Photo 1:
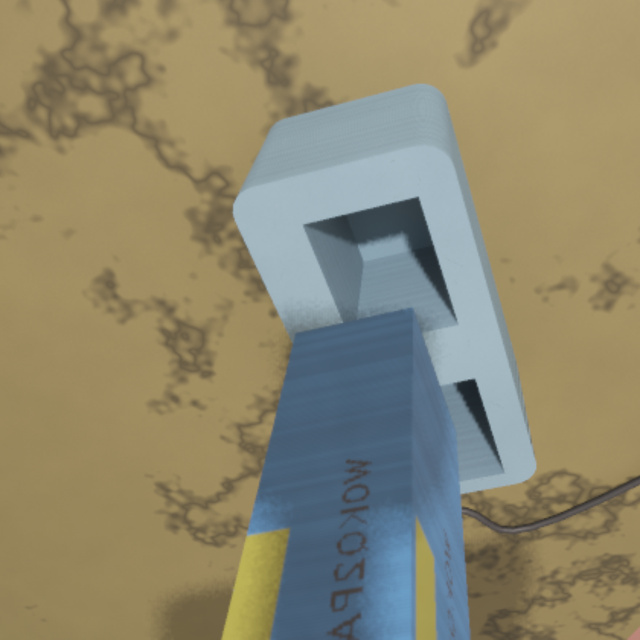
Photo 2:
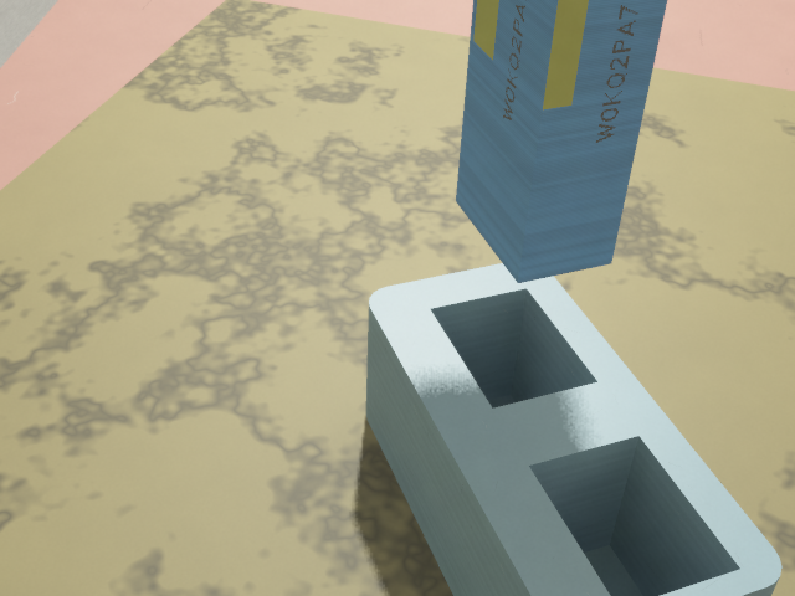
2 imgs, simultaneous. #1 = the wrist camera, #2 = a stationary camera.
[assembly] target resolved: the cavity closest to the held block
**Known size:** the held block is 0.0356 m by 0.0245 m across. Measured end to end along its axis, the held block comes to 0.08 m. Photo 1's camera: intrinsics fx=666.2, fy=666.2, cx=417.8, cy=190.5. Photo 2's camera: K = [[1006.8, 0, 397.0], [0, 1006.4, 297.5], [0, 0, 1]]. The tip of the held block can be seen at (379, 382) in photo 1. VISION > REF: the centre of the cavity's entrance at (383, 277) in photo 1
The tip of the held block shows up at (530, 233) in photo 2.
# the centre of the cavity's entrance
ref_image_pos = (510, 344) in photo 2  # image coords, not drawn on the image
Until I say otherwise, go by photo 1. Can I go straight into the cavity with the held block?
Yes. It's lined up and straight, so guide it straight in.
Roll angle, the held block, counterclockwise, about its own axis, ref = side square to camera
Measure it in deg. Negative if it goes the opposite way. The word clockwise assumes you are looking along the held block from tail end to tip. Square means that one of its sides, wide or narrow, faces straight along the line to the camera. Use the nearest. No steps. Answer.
20
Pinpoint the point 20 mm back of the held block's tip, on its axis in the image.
(374, 460)
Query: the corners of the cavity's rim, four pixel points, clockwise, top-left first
(302, 224), (418, 196), (458, 324), (353, 347)
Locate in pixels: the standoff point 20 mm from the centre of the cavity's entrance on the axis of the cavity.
(380, 327)
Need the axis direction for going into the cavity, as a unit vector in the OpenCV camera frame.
[0.00, -0.47, 0.88]
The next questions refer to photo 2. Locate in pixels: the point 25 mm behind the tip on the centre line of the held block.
(543, 143)
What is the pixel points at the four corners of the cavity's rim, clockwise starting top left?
(430, 308), (526, 288), (597, 382), (492, 408)
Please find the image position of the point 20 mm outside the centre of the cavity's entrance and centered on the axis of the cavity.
(519, 285)
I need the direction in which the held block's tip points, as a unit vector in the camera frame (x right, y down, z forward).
[-0.04, 0.78, 0.62]
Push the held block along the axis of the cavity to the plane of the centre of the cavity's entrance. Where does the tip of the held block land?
(513, 346)
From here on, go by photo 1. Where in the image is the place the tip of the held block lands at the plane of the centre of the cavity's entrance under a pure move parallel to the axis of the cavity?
(386, 280)
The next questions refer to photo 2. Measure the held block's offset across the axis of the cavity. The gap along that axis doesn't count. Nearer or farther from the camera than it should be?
nearer
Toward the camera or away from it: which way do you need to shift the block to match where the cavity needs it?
Away
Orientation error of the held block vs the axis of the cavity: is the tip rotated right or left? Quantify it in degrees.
0 degrees
